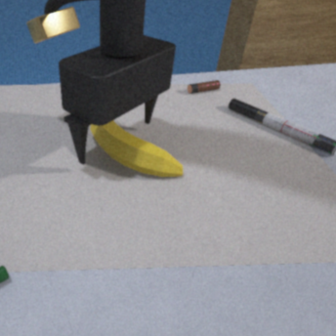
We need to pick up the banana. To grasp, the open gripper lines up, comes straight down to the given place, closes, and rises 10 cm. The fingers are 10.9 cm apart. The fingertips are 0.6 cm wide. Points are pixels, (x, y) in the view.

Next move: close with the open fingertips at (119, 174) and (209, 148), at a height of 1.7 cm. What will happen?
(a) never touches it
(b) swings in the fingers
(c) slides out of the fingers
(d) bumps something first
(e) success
c
